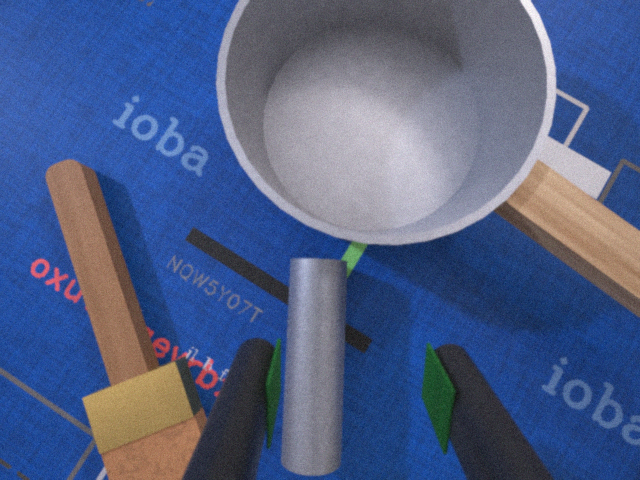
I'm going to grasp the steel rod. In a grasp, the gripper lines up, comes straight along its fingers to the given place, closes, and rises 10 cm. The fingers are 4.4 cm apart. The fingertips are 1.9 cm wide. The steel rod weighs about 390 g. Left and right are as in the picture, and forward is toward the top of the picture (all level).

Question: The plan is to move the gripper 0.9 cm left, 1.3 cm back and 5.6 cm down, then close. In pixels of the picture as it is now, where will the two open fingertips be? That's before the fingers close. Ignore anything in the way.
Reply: [274, 366] and [372, 369]

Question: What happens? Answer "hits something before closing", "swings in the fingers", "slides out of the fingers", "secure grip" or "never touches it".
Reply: secure grip

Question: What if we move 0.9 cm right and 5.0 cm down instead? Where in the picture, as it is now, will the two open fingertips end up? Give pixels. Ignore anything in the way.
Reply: [314, 340] and [415, 343]

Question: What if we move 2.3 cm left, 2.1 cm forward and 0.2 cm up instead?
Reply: [206, 296] and [349, 300]
